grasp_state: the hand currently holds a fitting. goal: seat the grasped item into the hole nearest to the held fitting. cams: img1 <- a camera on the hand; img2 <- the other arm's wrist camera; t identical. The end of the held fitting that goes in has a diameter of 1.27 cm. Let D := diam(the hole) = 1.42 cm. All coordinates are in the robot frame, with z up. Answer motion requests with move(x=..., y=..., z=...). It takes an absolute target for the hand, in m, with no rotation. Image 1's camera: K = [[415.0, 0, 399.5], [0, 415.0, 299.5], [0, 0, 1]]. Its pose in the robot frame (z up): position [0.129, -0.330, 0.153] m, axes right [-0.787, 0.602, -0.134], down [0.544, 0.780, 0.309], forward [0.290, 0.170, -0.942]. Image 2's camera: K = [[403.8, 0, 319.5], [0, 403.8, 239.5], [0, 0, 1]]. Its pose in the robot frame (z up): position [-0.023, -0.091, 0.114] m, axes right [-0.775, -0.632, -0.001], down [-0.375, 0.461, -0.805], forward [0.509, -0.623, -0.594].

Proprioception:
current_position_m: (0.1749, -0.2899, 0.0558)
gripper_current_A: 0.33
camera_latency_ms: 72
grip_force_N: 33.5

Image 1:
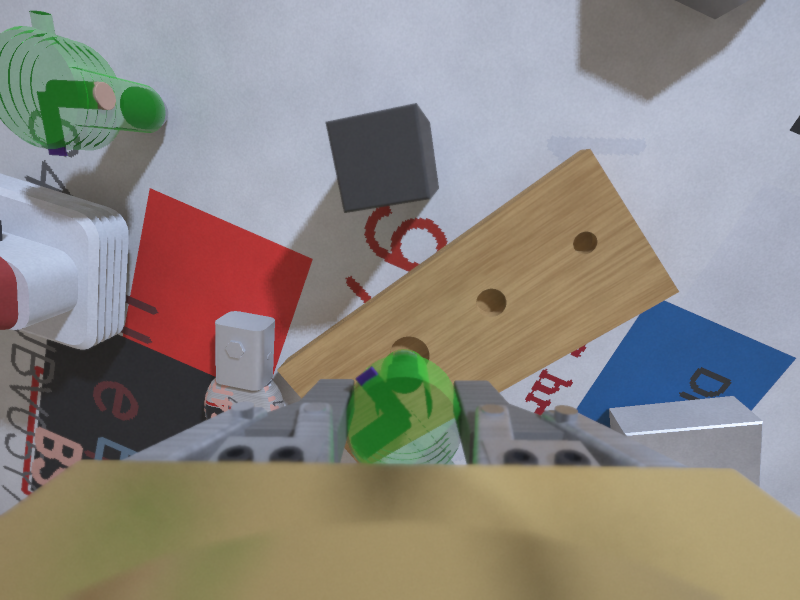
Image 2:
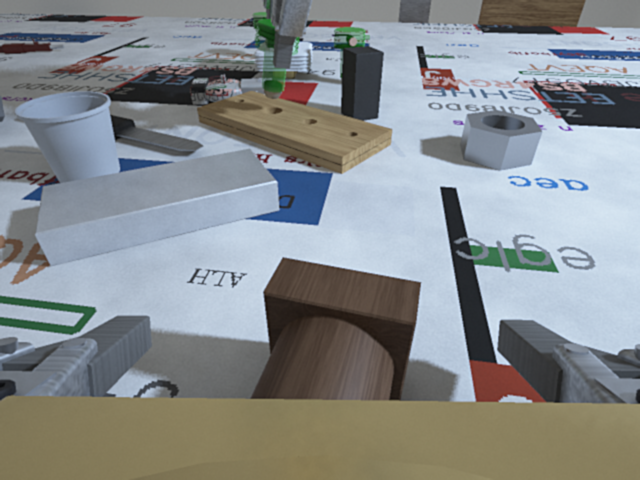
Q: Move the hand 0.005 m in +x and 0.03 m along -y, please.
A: move(x=0.1799, y=-0.3199, z=0.0558)

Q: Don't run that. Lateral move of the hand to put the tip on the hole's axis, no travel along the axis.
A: move(x=0.1746, y=-0.2890, z=0.0558)
